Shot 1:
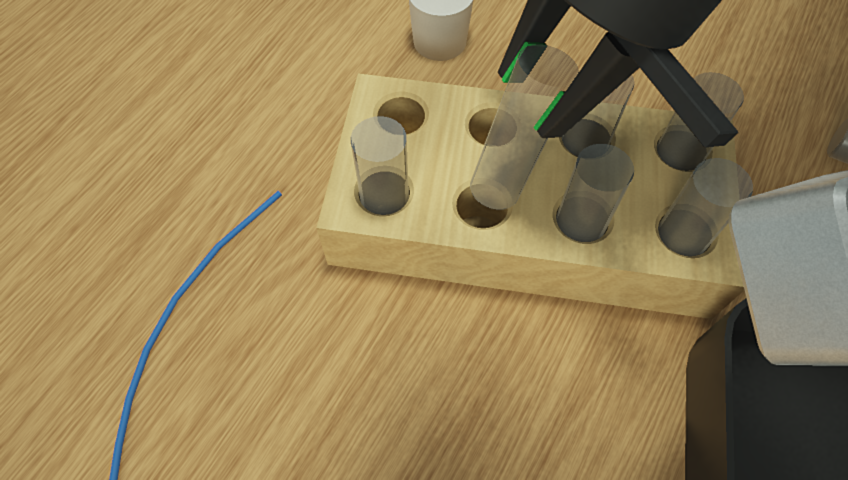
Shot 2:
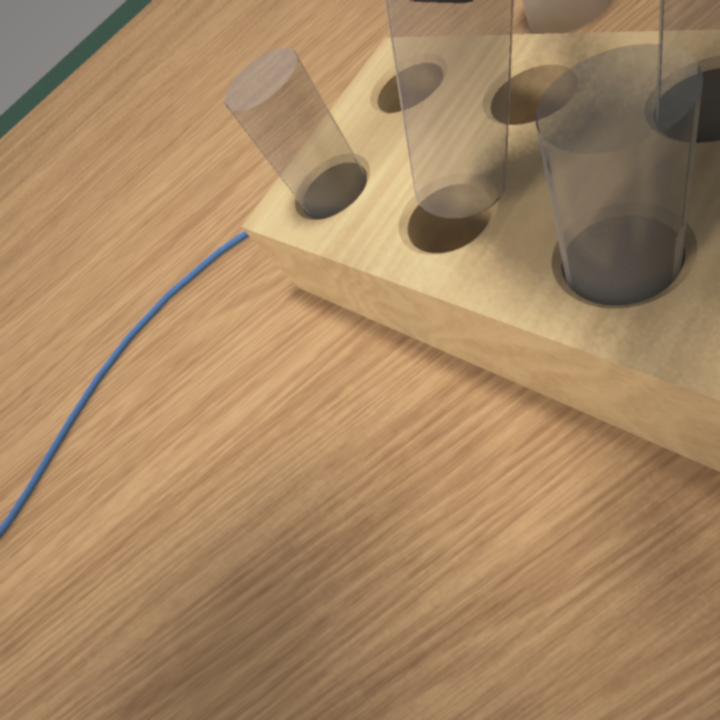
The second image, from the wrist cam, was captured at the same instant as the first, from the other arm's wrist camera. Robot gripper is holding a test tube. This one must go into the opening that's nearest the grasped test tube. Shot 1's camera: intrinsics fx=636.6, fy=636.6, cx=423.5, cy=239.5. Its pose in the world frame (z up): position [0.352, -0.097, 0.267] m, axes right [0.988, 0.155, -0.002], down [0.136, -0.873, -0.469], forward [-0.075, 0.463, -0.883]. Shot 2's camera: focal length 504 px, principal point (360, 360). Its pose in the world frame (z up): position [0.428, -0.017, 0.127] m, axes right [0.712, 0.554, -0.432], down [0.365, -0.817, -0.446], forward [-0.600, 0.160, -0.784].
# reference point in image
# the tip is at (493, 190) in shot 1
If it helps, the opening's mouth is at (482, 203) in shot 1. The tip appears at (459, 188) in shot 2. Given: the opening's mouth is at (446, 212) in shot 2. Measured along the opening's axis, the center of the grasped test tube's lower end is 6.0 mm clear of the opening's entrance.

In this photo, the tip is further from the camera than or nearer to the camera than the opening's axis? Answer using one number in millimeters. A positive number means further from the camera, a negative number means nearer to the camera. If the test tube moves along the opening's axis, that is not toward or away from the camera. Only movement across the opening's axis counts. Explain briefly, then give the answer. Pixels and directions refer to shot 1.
Shot 1: tip at (493, 190), opening at (482, 203)
Shot 2: tip at (459, 188), opening at (446, 212)
Let g be the gap along the axis, d the offset away from shot 1's camera, and s the offset to the right in shot 1
s ≈ 3.9 mm
In shot 1 it looks 5.9 mm out along the axis: 0.52 g + 0.85 d - 0.01 s = 5.9
In shot 2 it looks 5.0 mm across the axis (right is positive): 0.78 d + 0.62 s = 5.0
Solving: g = 6.0 mm, d = 3.3 mm
Final answer: 3.3
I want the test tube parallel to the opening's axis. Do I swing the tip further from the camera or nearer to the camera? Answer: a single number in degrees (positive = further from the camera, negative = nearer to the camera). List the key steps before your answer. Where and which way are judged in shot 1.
Tip at (493, 190)
50 mm back along its center line: (532, 101)
If it were straight, that would be at (507, 113)
The difference has a component of 18.6 px further from the camera
At about 2.21 px/mm, that's 18.6 / 2.21 = 8.4 mm
Its top leans asin(8.4 / 50) = 10° that way, so its tip points nearer to the camera
Final answer: 10
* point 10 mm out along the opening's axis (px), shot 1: (484, 190)
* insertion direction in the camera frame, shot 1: [0.00, 0.47, 0.88]
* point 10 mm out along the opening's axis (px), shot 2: (433, 184)
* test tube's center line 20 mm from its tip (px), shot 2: (455, 111)
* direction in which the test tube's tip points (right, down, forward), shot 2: [0.21, 0.50, 0.84]
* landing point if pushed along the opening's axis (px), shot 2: (466, 206)
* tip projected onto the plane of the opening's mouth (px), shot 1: (492, 198)
